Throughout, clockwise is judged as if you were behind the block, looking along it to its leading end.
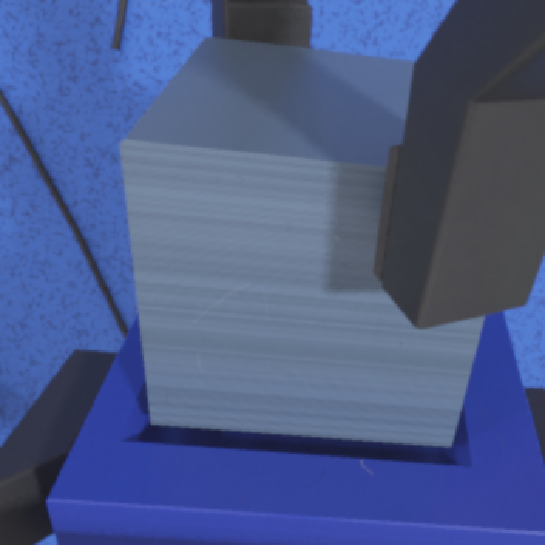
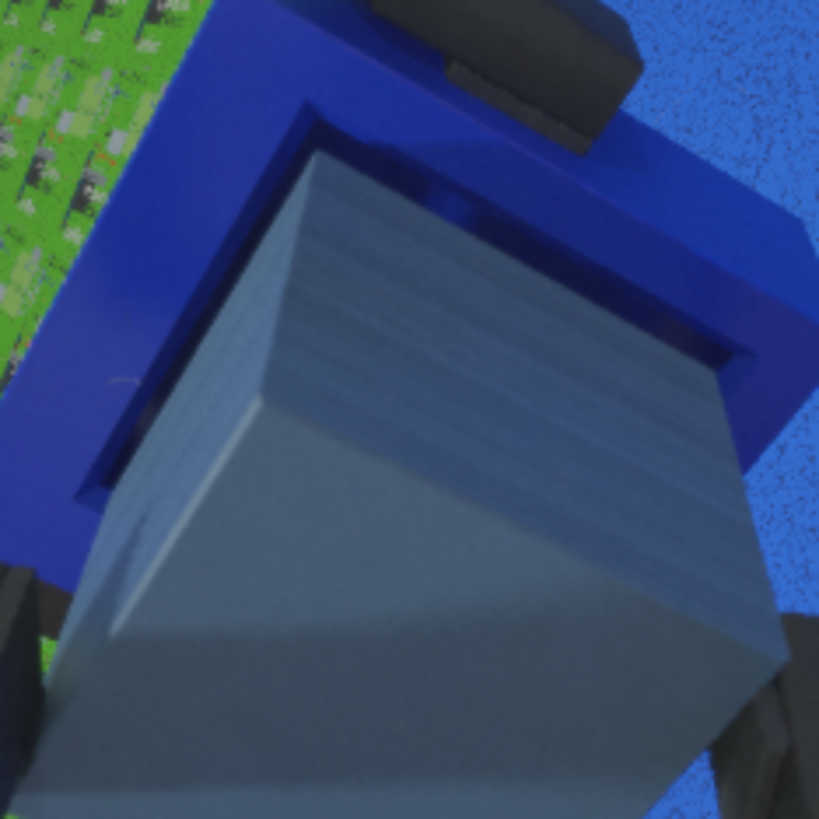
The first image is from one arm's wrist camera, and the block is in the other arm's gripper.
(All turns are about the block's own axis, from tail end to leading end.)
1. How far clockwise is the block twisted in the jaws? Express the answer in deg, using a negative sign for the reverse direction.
26
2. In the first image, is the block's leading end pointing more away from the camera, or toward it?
Away
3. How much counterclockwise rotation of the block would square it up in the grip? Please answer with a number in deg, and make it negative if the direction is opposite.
26
